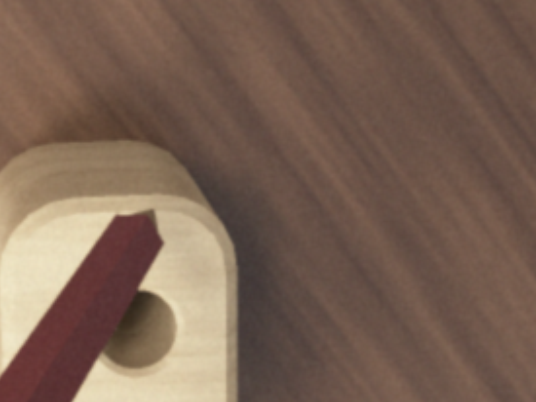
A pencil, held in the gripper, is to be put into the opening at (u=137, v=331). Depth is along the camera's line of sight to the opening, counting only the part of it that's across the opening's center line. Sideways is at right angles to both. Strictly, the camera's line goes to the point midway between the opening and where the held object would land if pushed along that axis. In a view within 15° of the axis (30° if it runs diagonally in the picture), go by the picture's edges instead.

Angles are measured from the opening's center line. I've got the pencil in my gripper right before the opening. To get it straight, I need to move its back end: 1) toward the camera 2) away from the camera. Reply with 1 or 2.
2
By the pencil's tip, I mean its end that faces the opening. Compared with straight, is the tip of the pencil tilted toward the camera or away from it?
The tip is tilted 7° away from the camera.
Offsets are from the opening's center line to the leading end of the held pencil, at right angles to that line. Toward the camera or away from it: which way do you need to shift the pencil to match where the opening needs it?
Away
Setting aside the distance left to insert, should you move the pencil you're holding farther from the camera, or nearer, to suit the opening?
Farther
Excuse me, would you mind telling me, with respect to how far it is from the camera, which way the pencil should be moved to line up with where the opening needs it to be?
Farther from the camera
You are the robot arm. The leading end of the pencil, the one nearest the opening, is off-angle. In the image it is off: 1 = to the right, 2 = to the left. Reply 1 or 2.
1
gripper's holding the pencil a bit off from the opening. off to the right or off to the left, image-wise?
to the right
